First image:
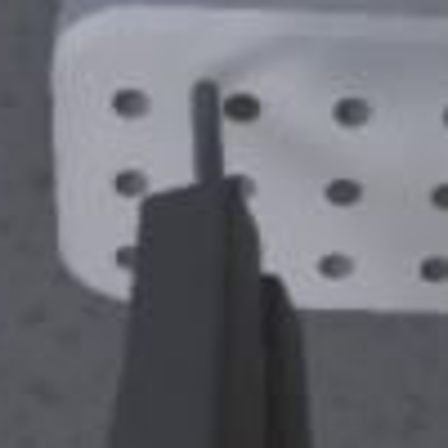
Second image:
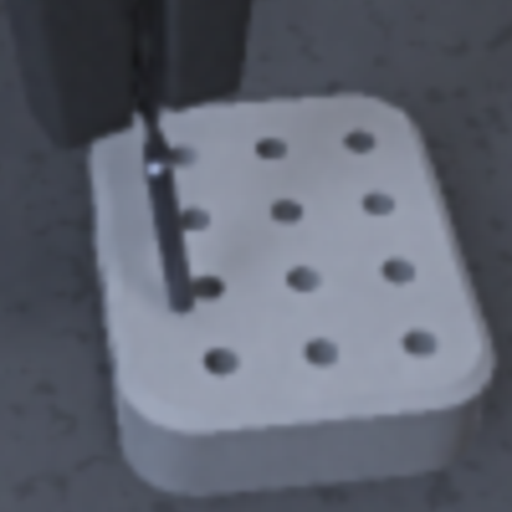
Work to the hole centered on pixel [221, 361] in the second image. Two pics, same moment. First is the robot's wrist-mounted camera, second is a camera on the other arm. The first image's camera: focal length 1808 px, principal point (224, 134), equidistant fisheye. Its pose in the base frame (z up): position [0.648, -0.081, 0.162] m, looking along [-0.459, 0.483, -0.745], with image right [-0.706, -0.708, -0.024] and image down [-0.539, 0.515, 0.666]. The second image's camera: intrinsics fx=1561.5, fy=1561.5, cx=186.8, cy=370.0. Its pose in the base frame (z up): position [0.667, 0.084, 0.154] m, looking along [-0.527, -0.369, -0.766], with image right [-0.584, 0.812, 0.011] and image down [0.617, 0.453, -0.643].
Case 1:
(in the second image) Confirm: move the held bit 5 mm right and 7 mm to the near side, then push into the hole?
No. Swing the held bit's tail end 8° right and 2° to the near side, pivoting on its leading end. Then make that move, and slide it straight in.
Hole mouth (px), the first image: (131, 103)
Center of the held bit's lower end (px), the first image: (204, 91)
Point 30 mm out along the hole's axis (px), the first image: (112, 308)
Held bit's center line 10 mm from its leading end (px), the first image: (207, 145)
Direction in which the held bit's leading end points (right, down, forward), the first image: [-0.04, -0.57, 0.82]
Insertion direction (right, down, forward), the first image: [0.02, -0.67, 0.75]
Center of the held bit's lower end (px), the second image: (182, 306)
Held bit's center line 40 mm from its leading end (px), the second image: (134, 28)
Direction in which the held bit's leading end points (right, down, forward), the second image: [0.12, 0.67, 0.73]
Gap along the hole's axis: 2 mm
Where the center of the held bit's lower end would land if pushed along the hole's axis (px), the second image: (182, 315)
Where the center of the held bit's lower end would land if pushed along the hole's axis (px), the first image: (204, 81)
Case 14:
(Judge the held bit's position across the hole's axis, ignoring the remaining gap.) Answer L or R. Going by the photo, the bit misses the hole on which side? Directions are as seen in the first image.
R
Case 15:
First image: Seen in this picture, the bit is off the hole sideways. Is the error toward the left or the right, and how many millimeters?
Toward the right, 8 mm
